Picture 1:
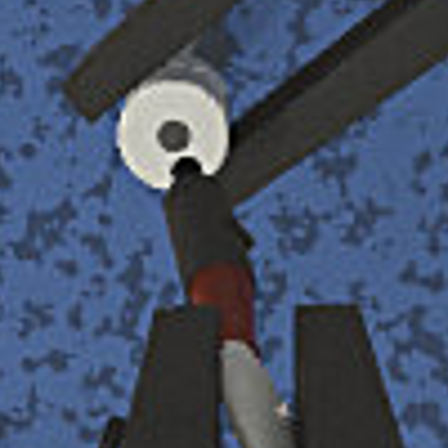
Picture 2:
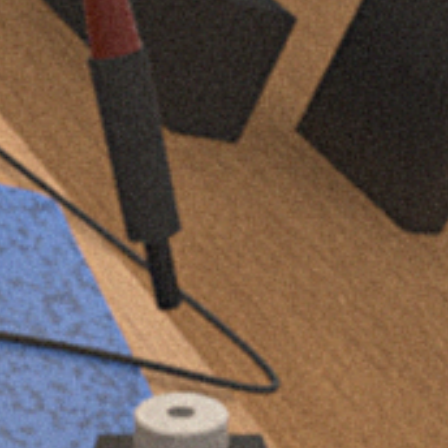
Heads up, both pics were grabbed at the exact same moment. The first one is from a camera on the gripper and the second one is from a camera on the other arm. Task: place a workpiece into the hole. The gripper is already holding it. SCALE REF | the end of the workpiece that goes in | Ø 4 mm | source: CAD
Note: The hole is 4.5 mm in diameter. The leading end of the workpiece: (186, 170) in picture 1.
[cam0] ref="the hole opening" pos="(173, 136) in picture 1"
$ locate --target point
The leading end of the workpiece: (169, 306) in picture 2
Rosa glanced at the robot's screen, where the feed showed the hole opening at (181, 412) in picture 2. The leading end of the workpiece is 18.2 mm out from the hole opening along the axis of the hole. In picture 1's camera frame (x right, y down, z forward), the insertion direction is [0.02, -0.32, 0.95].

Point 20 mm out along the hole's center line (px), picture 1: (169, 168)
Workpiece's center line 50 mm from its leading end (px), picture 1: (236, 343)
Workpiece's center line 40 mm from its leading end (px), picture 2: (110, 27)
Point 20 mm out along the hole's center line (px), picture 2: (181, 291)
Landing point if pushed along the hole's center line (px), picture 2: (169, 415)
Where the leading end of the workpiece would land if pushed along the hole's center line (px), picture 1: (189, 141)
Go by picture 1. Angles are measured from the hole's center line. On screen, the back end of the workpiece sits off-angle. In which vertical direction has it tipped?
Down
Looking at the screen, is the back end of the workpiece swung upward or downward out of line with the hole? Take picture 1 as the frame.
downward
